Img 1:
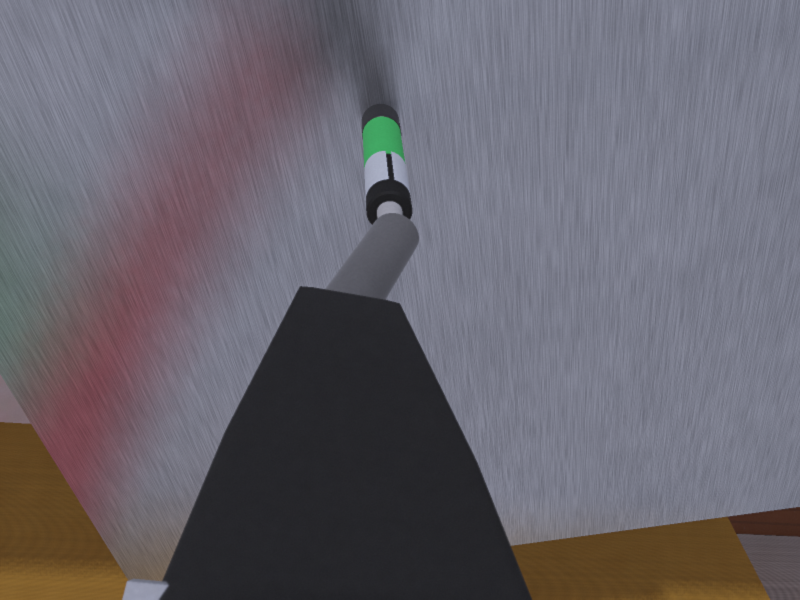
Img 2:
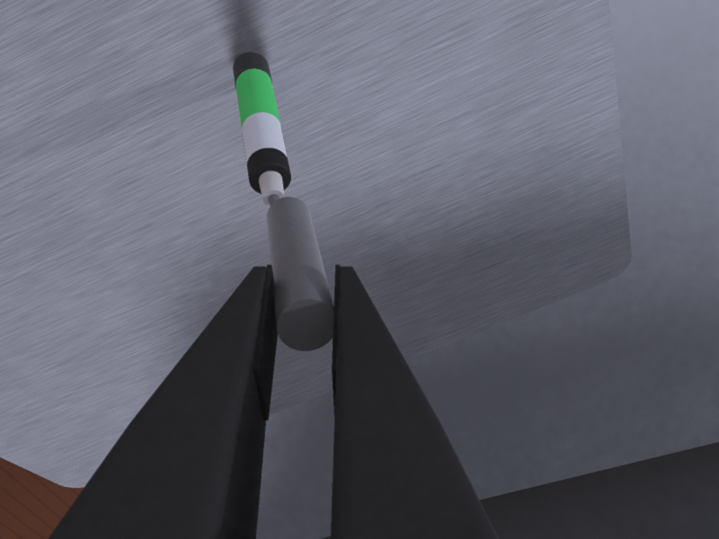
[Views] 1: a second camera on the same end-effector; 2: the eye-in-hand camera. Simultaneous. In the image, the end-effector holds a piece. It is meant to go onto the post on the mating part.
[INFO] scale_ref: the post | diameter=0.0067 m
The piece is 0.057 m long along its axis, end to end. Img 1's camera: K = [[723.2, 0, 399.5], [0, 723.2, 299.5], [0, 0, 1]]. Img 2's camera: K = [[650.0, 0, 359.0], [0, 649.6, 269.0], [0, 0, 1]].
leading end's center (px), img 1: (395, 234)
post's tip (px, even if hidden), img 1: (392, 239)
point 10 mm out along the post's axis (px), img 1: (394, 261)
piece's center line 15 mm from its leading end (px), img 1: (376, 264)
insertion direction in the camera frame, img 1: [-0.06, -0.58, 0.81]
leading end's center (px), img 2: (288, 216)
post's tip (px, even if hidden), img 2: (275, 211)
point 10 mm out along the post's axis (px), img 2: (280, 236)
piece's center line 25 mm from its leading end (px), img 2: (295, 256)
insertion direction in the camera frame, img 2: [-0.20, -0.72, 0.66]
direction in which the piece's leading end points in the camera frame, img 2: [-0.16, -0.45, 0.88]
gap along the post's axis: 2.9 mm
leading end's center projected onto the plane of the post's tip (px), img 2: (287, 209)
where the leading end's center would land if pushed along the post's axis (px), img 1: (395, 228)

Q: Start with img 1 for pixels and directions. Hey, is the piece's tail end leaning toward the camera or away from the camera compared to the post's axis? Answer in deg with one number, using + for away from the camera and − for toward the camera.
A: -5

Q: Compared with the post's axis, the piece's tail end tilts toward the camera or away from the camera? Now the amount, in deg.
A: 5° toward

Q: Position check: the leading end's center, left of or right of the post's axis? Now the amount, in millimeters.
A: 1.0 mm right

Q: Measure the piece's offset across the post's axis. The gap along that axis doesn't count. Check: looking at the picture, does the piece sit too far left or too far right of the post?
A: Too far right

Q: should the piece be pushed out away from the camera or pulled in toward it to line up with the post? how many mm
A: pushed out away from the camera, 2.9 mm
